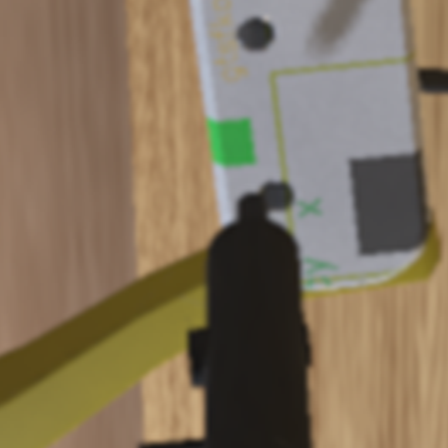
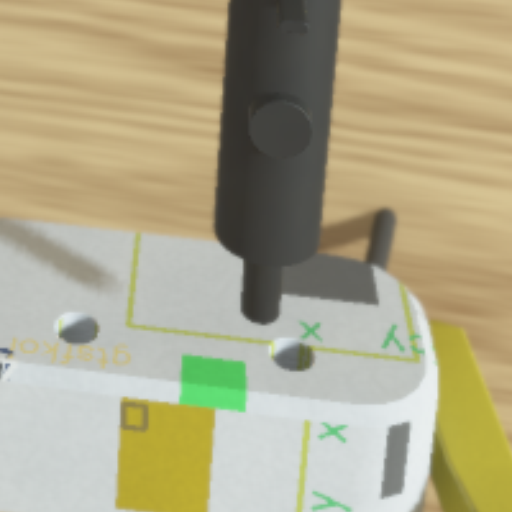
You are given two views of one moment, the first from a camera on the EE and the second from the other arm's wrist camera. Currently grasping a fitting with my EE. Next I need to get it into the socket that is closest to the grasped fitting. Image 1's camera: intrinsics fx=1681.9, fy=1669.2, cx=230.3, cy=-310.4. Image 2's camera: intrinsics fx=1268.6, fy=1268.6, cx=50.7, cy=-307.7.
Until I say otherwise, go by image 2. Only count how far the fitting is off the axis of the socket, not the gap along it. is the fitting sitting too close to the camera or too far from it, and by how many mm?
too close to the camera, 2.8 mm
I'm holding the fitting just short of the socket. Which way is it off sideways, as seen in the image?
Left.
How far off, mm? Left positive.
3.3 mm
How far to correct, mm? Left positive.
-3.3 mm
